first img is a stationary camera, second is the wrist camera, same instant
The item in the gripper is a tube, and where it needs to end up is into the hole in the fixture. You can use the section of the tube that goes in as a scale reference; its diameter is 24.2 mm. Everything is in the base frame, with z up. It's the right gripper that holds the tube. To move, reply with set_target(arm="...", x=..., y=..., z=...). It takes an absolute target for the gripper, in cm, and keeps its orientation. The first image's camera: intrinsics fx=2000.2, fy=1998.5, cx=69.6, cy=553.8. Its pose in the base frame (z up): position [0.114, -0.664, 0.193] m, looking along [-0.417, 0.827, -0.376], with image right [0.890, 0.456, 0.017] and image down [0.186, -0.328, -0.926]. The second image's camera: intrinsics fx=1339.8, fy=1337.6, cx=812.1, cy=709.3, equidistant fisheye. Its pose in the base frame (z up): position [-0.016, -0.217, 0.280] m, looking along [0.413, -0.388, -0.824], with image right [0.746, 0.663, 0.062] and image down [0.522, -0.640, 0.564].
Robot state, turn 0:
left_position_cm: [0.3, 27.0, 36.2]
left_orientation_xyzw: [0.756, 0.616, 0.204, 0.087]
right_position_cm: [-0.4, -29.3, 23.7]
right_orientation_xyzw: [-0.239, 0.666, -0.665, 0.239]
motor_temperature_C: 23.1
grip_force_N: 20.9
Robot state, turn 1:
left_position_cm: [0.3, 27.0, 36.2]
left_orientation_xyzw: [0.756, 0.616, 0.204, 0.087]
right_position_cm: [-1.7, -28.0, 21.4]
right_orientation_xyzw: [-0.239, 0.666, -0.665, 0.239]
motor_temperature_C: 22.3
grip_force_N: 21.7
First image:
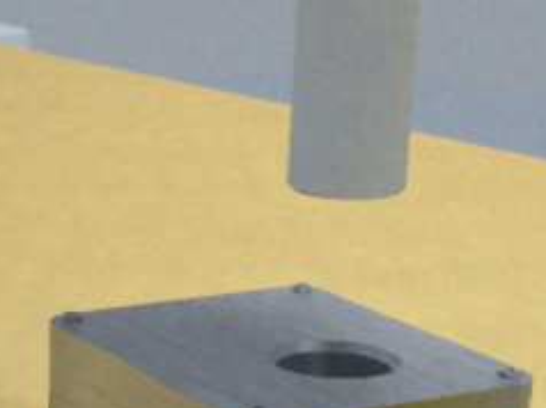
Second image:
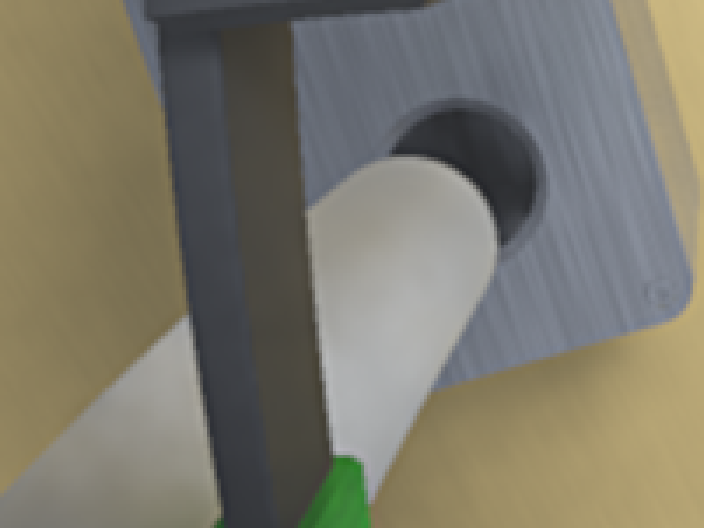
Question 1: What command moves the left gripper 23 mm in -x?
set_target(arm="left", x=-2.0, y=27.0, z=36.2)
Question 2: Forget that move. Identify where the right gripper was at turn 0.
[-0.4, -29.3, 23.7]
